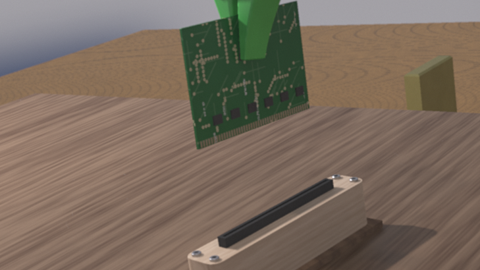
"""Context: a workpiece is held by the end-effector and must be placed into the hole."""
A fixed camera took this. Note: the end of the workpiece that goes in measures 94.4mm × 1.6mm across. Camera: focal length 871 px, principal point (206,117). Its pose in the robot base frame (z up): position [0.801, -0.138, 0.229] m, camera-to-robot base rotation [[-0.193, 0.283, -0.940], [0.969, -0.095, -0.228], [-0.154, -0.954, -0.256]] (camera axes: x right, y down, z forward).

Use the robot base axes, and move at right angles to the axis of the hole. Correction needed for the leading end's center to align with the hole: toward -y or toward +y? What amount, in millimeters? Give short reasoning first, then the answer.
Move to the right ≈ 6.0 mm, along [-0.17, 0.98, 0.00]
Move further from the camera ≈ 6.6 mm, along [-0.98, -0.17, 0.00]
y: 6.0 × 0.98 + 6.6 × -0.17 = 4.8 mm
=> 4.8 mm +y
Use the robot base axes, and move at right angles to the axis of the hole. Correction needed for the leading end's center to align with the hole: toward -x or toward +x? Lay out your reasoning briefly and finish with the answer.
Move to the right ≈ 6.0 mm, along [-0.17, 0.98, 0.00]
Move further from the camera ≈ 6.6 mm, along [-0.98, -0.17, 0.00]
x: 6.0 × -0.17 + 6.6 × -0.98 = -7.5 mm
=> -x
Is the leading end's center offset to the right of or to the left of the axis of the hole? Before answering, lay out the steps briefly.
Leading end at (256,127), hole at (278,206)
Gap along the axis ≈ 52.0 mm
Pushed straight in, it lands at (268,211)
Its miss has a component of 10.2 px to the left
Scale that way ≈ 1.69 px/mm
Offset = 10.2 / 1.69 = 6.0 mm
=> Left
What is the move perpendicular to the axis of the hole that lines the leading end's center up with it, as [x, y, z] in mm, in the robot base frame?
[-7.5, 4.8, 0.0]
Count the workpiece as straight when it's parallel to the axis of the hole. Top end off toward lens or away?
away
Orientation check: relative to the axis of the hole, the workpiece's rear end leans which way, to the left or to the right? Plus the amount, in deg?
1° right
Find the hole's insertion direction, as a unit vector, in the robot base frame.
[0.00, 0.00, -1.00]
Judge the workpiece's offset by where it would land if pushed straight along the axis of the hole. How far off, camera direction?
6.6 mm too close to the camera.
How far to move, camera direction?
6.6 mm away from the camera.
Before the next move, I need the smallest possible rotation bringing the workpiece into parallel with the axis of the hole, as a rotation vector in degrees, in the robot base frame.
[0, 3, 0]
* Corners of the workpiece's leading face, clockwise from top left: (199,148), (305,109), (307,109), (201,148)
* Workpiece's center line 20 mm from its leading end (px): (252,93)
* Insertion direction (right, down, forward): [0.15, 0.95, 0.26]
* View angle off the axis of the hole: 69°
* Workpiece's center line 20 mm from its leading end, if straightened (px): (251,94)
